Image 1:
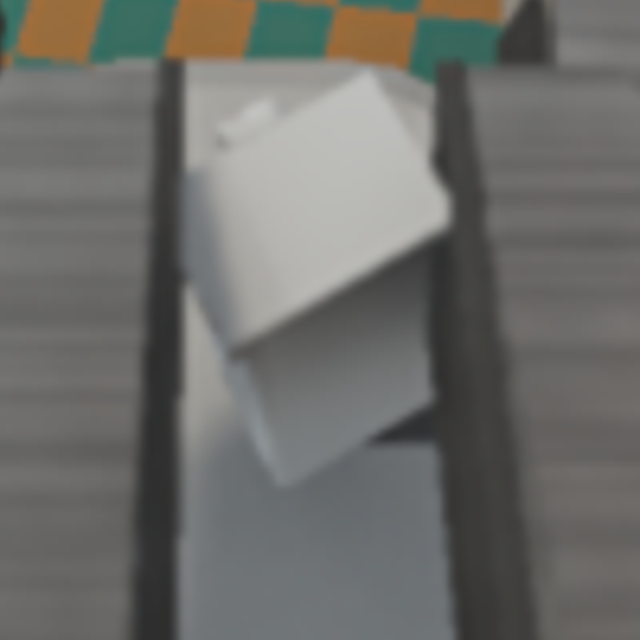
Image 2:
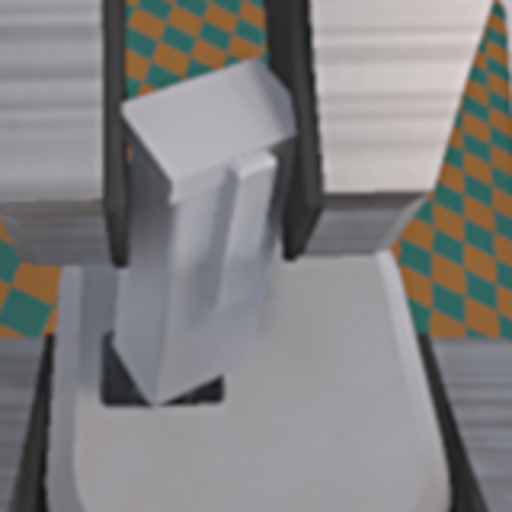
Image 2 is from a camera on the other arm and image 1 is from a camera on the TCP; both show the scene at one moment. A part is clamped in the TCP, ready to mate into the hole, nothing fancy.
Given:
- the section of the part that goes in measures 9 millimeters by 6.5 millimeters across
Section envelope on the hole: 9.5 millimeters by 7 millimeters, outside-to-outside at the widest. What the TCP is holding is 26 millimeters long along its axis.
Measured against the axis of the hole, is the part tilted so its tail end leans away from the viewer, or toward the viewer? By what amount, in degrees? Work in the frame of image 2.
3° toward

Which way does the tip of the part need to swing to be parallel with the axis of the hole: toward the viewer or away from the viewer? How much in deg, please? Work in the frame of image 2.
3° toward

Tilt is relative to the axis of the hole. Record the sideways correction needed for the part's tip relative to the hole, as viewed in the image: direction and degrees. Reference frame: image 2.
Right, 5°

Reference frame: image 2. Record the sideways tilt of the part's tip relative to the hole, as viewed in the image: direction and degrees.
Left, 5°

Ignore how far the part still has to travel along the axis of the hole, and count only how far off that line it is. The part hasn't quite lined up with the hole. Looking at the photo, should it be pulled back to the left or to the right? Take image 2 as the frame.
It should be pulled back to the left.

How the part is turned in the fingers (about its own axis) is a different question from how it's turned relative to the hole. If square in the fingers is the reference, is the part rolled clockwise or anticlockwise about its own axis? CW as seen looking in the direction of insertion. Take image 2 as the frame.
anticlockwise

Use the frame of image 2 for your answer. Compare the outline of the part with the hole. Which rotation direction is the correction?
Clockwise
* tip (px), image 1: (328, 384)
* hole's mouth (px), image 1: (358, 369)
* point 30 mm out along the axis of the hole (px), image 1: (400, 192)
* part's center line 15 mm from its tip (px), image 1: (314, 291)
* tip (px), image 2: (181, 352)
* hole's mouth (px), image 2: (161, 366)
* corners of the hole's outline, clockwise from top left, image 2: (101, 330), (220, 326), (226, 404), (99, 409)
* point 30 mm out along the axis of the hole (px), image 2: (157, 70)
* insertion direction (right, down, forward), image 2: [-0.01, 0.79, 0.62]
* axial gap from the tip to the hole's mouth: 0.6 mm
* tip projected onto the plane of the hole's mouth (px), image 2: (181, 356)
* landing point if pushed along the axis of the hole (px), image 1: (327, 386)
